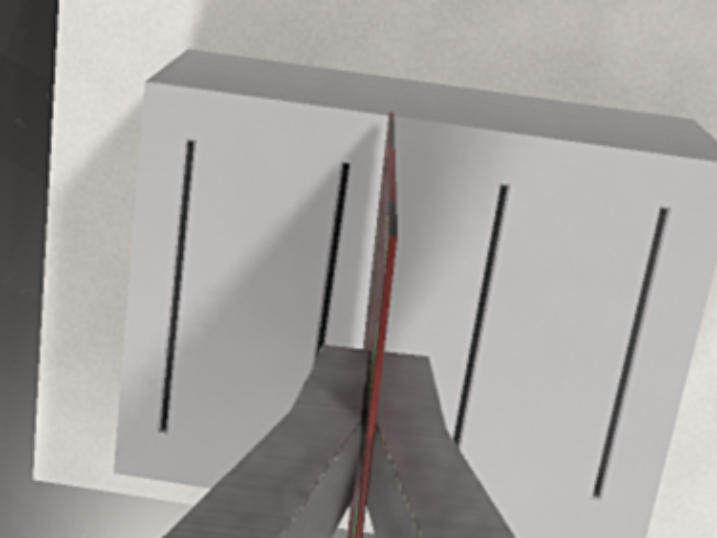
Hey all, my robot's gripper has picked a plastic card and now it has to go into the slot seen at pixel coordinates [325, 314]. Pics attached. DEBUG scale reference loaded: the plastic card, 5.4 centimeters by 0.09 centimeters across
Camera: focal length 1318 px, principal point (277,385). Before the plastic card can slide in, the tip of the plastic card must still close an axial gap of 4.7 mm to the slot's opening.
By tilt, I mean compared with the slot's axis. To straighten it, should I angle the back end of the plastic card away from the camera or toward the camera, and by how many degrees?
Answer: Away from the camera, 2 degrees
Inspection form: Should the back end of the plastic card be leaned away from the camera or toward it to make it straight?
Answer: The back end should be leaned 2° away from the camera.
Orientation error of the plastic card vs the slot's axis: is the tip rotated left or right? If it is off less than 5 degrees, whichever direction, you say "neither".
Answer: neither
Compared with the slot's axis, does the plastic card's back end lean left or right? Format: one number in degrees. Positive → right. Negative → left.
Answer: 1
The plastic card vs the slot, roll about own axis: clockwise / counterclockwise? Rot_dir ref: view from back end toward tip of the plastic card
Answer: counterclockwise
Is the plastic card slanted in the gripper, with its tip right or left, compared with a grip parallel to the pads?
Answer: left
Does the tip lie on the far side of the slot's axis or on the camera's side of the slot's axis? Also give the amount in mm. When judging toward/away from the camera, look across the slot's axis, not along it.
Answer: camera's side, 10.7 mm
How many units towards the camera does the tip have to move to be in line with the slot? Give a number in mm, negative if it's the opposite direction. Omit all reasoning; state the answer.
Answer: -10.7
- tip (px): (373,272)
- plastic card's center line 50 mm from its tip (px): (370,369)
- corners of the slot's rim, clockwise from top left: (341,169), (349,170), (309,448), (302,447)
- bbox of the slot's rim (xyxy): [302, 169, 349, 448]
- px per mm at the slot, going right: 5.7
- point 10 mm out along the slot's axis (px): (320,333)
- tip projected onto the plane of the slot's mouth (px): (374,264)
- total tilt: 2 degrees
